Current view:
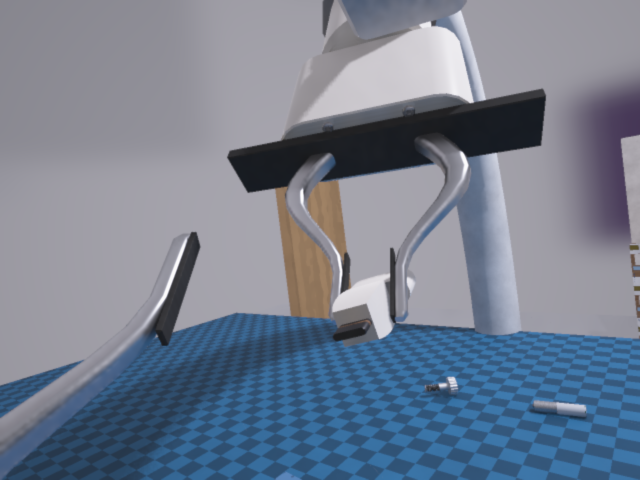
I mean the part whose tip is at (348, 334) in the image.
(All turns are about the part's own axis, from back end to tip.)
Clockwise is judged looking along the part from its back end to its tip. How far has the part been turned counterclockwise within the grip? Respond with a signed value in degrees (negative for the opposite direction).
-12
